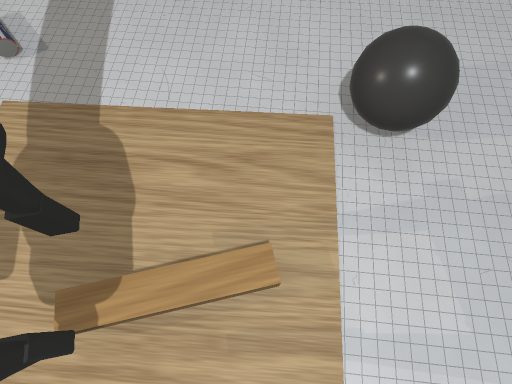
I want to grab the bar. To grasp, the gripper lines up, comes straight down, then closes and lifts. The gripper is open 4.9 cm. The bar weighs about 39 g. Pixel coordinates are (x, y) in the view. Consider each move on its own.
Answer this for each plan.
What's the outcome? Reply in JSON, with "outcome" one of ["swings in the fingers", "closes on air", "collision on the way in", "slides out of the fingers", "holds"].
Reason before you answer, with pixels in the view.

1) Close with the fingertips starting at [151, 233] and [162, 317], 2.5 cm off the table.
Way in: clear.
Between the pads: nothing. They close 0.4 cm short of it.
Answer: {"outcome": "closes on air"}

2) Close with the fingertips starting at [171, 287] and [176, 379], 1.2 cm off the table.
Way in: a finger hits the bar at [154, 272].
Answer: {"outcome": "collision on the way in"}

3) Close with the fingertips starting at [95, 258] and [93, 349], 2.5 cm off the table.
Way in: clear.
Between the pads: nothing. They close 0.5 cm short of it.
Answer: {"outcome": "closes on air"}

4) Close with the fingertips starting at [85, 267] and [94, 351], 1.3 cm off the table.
Way in: clear.
The fingers overlap it by 0.8 cm from their tips.
Width at the pads: 2.5 cm
Once gripped, the pads press on it about 5° from head-on.
Weight: about 39 g
Center of mass: [172, 288], 4.9 cm horizontally from the middle of where it's gripped
The pads can hold that.
Answer: {"outcome": "holds"}

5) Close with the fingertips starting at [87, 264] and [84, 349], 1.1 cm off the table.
Way in: clear.
The fingers overlap it by 1.0 cm from their tips.
Width at the pads: 2.4 cm
Once gripped, the pads press on it head-on.
Weight: about 39 g
Center of mass: [172, 288], 5.3 cm horizontally from the middle of where it's gripped
The pads can hold that.
Answer: {"outcome": "holds"}
